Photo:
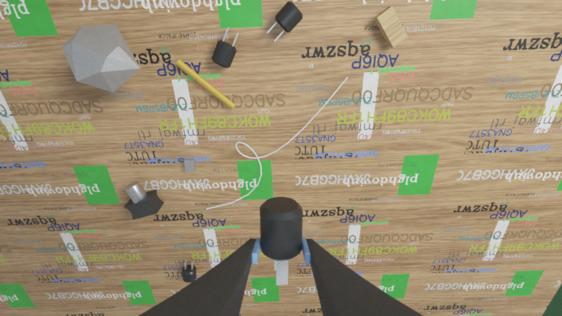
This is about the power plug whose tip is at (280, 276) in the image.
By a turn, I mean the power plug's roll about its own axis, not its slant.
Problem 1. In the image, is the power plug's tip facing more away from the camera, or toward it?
away
